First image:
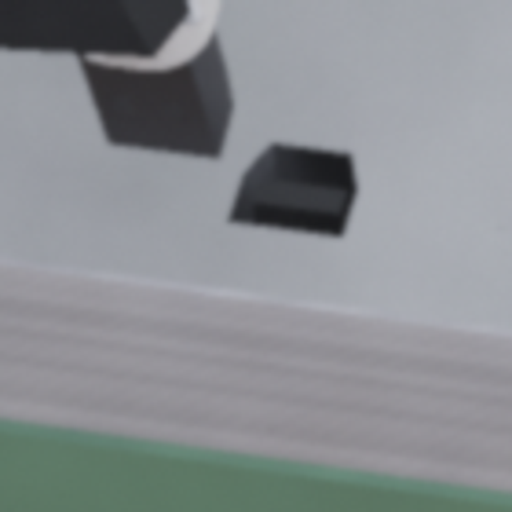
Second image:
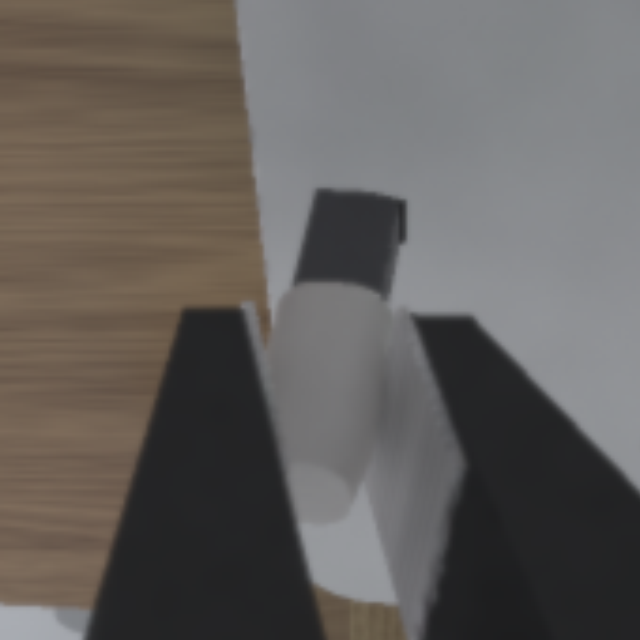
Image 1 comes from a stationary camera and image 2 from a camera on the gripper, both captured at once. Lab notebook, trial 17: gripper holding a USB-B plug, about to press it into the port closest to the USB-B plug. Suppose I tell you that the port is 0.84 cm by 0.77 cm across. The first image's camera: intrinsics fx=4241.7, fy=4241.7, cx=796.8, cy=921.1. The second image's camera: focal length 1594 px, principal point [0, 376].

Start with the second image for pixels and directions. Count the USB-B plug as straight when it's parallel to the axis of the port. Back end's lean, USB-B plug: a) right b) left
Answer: b

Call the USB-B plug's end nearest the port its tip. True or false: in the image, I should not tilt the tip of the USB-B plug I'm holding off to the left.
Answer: False

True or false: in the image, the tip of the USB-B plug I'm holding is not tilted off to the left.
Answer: True

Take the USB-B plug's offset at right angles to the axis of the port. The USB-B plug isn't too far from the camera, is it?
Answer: No, it isn't.

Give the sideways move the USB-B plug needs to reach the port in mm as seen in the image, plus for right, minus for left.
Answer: +0.6 mm

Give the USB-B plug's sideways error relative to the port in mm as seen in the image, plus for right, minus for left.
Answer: -0.6 mm

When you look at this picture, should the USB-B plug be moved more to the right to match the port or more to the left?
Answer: right
